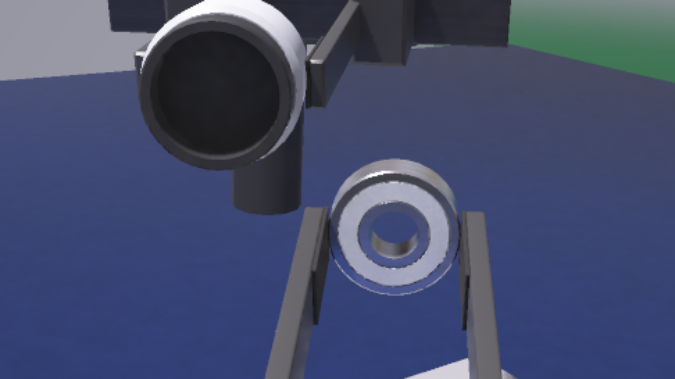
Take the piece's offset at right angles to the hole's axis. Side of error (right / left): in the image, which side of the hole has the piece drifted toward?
Right
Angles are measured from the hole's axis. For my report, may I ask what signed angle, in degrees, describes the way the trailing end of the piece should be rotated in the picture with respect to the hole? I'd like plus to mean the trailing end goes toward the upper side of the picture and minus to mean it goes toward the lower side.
+3°
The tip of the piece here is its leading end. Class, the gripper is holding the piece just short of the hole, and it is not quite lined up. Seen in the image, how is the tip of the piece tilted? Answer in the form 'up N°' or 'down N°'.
up 3°
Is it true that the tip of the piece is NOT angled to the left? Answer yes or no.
yes
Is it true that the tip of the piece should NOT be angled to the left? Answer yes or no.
no
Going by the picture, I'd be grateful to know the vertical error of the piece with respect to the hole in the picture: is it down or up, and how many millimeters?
Down, 18.2 mm
